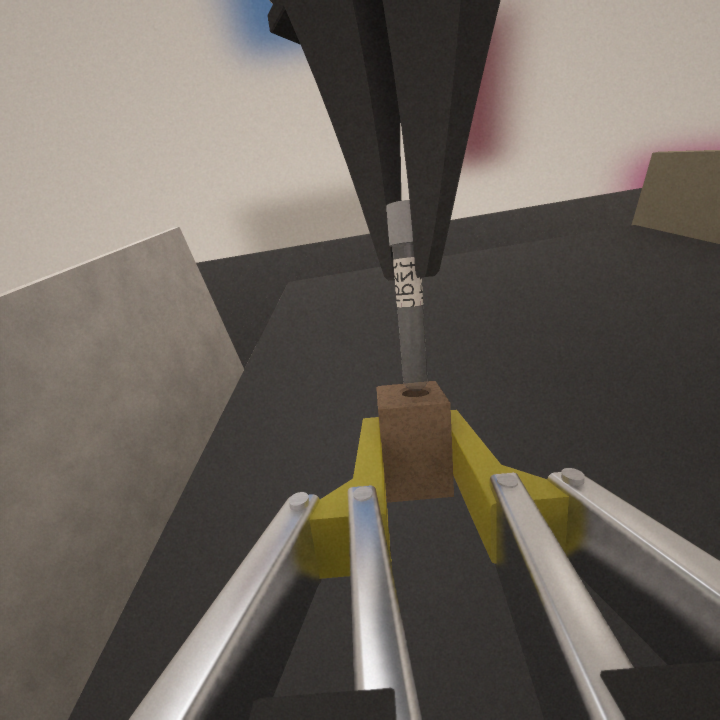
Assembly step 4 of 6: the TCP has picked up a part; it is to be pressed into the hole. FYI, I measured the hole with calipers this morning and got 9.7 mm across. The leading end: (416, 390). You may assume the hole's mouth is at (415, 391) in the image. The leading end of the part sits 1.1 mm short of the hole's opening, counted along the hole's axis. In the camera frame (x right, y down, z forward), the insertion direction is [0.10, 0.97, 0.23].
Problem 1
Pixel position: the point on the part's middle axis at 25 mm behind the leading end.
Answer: (411, 319)

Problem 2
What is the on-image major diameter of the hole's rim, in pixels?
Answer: 27

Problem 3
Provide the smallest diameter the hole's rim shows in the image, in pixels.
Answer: 9

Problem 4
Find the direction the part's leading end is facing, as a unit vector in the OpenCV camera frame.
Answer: [0.10, 0.97, 0.24]

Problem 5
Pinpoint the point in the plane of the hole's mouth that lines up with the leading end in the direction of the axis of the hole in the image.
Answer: (416, 393)

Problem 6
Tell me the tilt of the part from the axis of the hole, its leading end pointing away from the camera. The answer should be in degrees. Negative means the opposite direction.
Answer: 0

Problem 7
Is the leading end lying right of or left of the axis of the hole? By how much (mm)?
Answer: 0.3 mm right

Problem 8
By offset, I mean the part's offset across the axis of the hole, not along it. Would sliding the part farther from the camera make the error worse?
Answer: No
